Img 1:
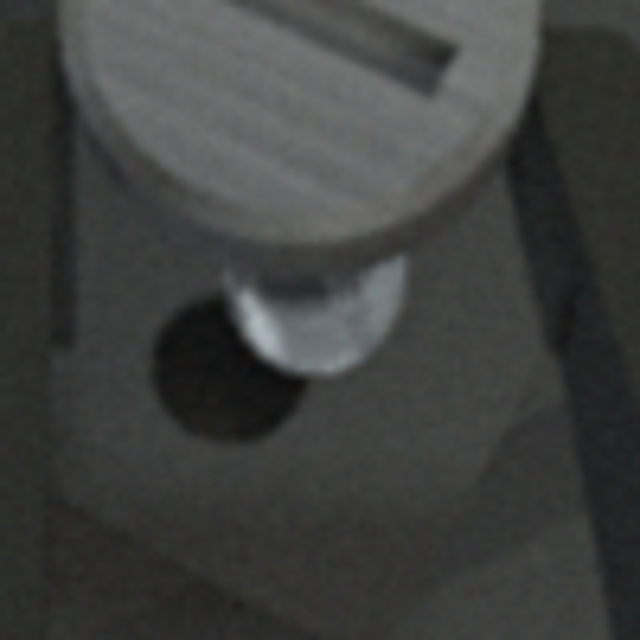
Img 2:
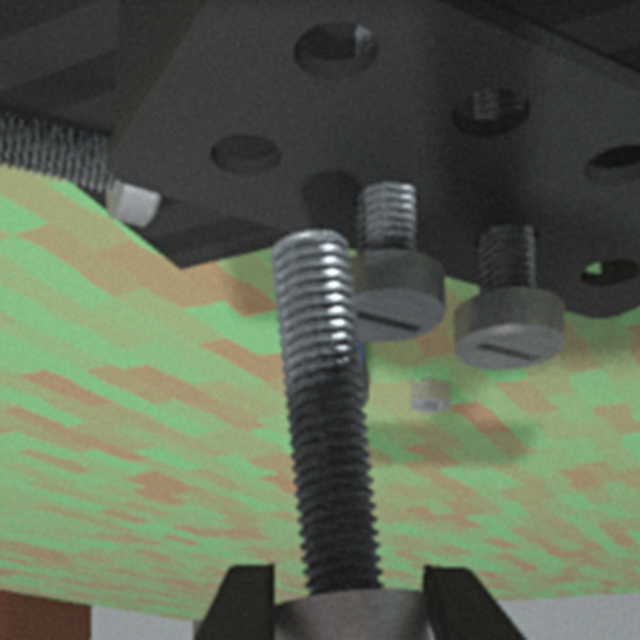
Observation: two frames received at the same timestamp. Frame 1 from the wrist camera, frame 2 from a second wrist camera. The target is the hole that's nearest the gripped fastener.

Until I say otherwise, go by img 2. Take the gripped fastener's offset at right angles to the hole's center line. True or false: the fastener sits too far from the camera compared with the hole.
False
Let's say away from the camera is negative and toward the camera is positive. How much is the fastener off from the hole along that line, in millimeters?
+0.9 mm
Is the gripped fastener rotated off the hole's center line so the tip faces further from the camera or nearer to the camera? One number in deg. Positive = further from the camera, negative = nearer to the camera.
-0.5
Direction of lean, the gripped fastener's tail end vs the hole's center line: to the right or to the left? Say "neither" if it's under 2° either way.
right
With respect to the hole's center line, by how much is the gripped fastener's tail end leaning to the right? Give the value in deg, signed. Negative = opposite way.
+5.9
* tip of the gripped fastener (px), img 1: (315, 289)
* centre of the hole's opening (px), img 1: (229, 366)
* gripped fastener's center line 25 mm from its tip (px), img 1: (309, 201)
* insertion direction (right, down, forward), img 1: [0.00, 0.27, 0.96]
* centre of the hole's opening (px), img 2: (335, 52)
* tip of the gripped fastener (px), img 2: (309, 247)
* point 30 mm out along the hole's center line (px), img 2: (335, 233)
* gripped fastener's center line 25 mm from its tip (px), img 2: (325, 407)
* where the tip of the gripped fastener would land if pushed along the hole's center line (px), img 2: (310, 48)
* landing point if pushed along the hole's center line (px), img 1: (279, 375)
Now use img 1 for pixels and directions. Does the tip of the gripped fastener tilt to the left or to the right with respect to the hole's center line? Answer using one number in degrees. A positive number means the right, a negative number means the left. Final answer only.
+5.9
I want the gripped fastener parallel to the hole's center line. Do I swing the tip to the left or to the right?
left
